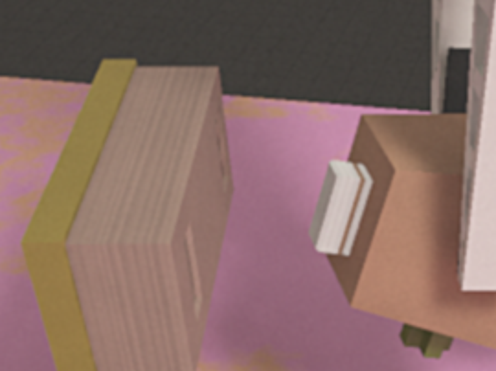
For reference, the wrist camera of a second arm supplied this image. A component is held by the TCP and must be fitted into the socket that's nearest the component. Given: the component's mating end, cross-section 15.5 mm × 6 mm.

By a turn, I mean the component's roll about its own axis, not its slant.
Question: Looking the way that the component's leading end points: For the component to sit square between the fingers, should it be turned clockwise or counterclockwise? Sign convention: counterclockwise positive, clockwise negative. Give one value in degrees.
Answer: -6
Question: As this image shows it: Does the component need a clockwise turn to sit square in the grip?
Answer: No
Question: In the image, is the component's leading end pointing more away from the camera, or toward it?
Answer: Toward
